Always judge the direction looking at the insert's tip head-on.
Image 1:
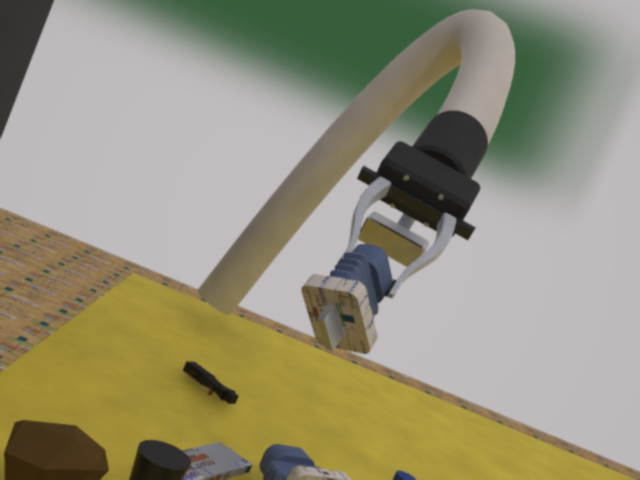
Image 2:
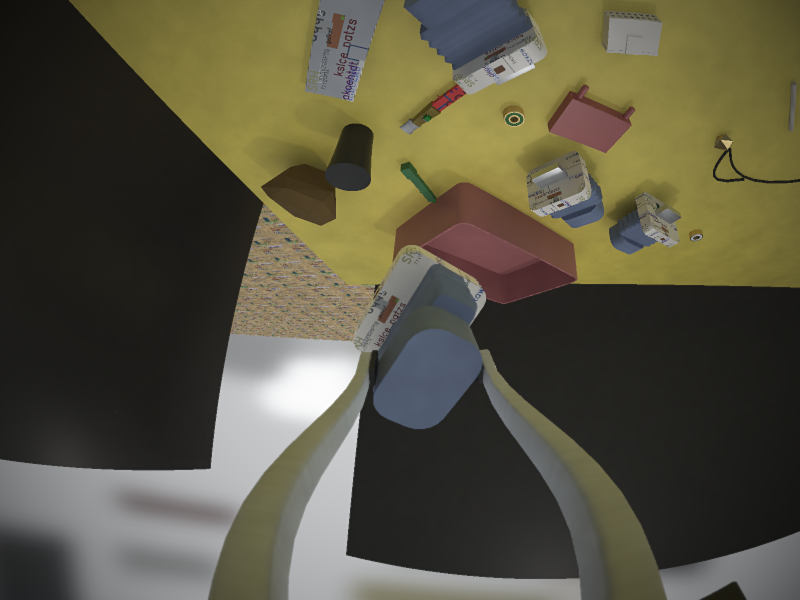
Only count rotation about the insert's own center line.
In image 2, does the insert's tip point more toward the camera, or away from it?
Away
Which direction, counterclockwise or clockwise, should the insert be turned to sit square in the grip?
Clockwise
